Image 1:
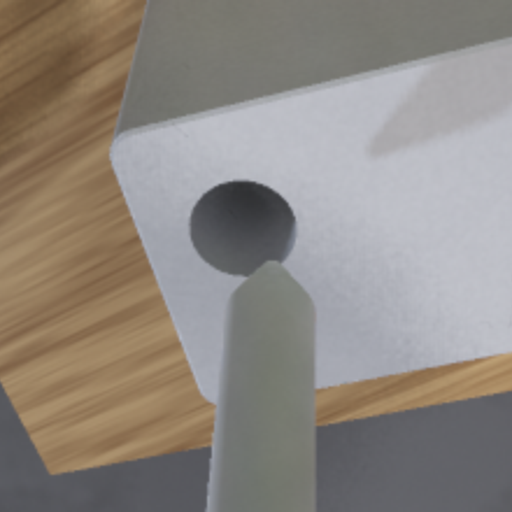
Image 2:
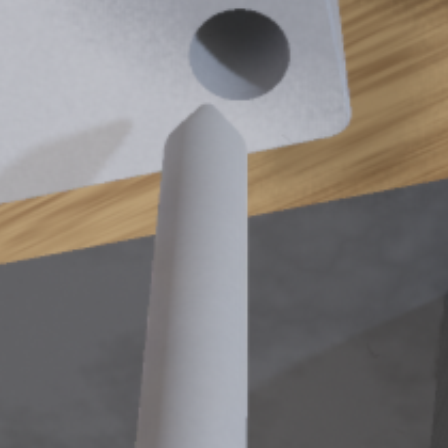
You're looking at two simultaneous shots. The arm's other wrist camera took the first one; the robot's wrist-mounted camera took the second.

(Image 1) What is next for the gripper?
Shift the held piece 3.3 mm left and 1.5 mm away from the camera. Then push it straight in.
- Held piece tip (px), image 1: x=272, y=269
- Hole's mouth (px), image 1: x=243, y=229
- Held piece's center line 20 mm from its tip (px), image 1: x=266, y=395
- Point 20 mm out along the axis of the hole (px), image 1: x=233, y=342
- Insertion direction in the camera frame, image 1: [0.02, -0.73, 0.69]
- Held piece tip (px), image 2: x=207, y=112
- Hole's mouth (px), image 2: x=239, y=56
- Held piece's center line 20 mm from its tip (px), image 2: x=201, y=227
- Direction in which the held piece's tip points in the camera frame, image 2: [0.02, -0.73, 0.69]
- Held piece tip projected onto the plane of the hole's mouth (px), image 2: x=209, y=66
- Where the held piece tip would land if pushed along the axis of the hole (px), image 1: x=275, y=219

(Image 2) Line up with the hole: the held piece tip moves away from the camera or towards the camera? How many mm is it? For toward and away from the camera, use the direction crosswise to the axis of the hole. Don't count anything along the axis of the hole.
1.4 mm towards
